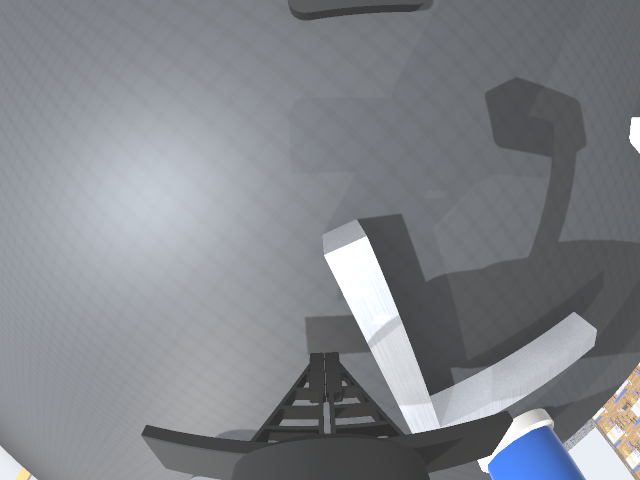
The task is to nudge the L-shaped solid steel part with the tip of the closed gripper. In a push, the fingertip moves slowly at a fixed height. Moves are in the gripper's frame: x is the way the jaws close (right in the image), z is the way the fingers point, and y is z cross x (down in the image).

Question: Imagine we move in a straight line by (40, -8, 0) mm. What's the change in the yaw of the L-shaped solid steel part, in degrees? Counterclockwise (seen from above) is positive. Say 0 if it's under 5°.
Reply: -10

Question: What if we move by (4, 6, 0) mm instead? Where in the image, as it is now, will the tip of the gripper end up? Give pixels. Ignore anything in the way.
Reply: (332, 366)

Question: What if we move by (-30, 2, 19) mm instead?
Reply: (270, 339)

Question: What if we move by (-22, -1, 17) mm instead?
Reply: (283, 337)
